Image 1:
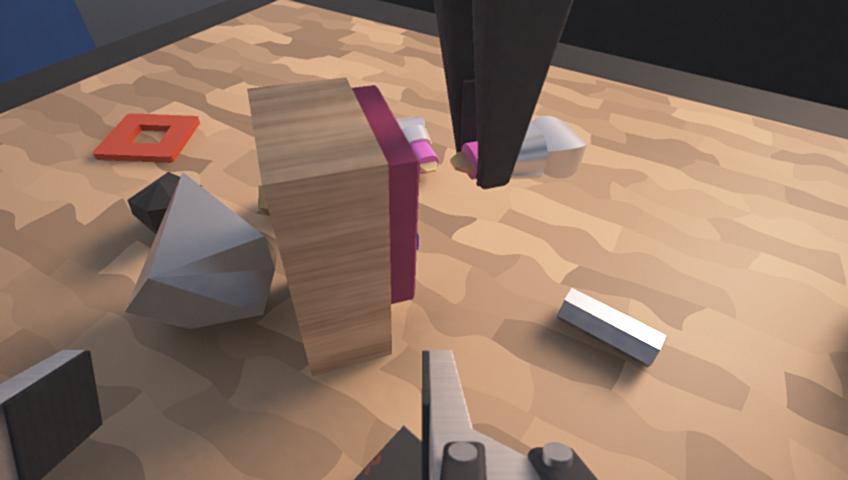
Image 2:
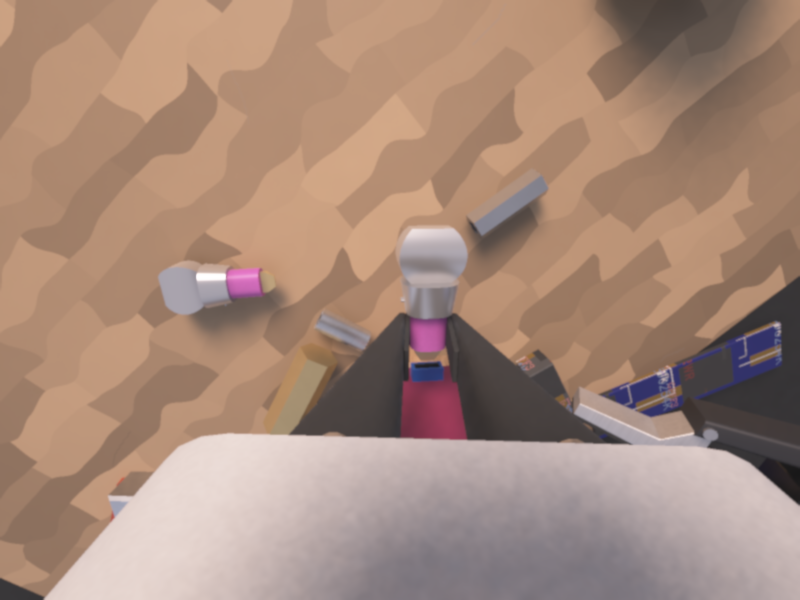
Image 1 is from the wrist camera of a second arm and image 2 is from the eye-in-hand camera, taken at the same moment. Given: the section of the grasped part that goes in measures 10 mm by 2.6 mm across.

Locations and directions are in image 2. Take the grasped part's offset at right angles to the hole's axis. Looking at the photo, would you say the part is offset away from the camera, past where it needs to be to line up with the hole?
No

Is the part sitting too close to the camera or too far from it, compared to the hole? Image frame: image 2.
Too close

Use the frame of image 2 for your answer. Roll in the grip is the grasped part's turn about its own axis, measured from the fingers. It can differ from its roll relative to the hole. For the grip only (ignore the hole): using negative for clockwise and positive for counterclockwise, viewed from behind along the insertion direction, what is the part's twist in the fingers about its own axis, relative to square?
9°
